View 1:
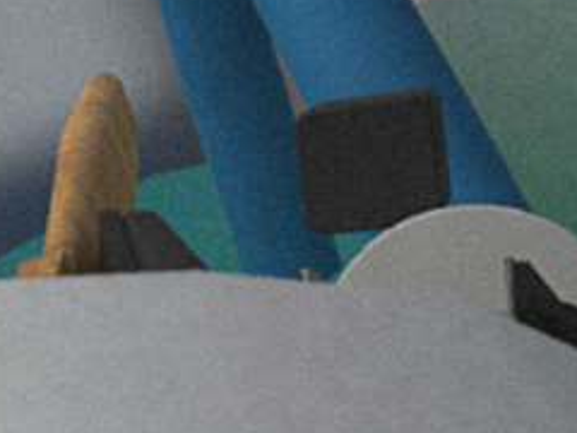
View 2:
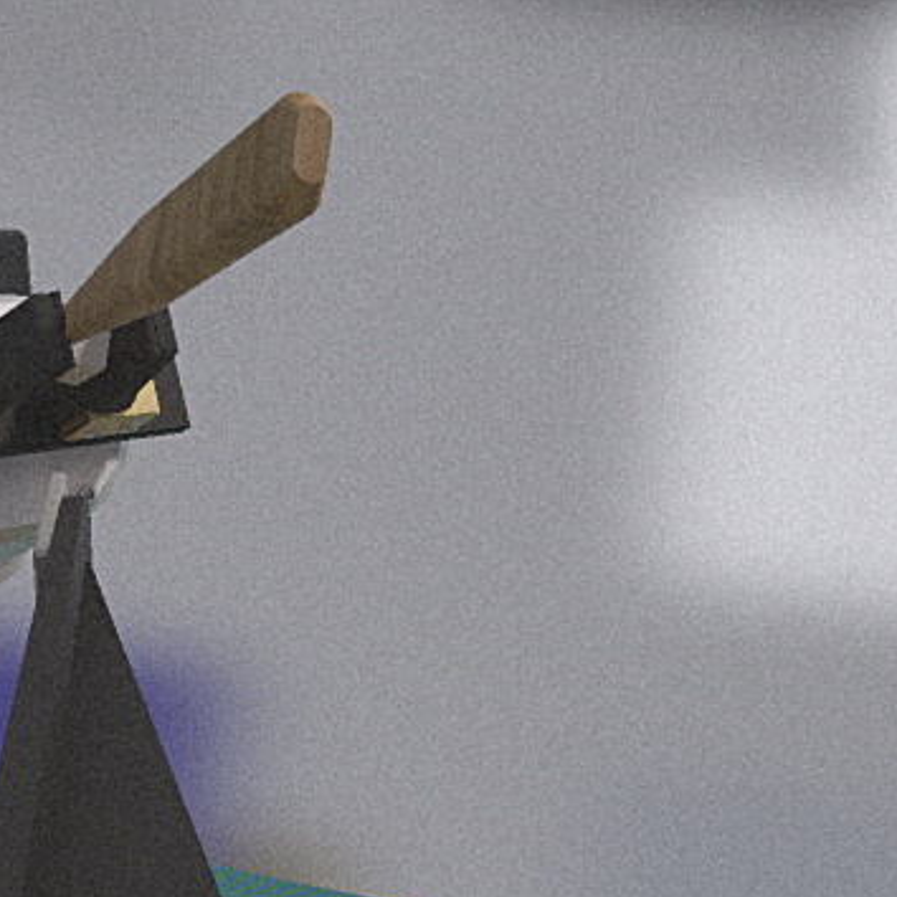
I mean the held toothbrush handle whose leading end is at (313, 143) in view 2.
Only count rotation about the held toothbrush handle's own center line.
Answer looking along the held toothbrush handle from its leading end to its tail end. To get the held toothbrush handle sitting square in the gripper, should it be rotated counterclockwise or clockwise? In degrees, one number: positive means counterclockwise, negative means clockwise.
19.1
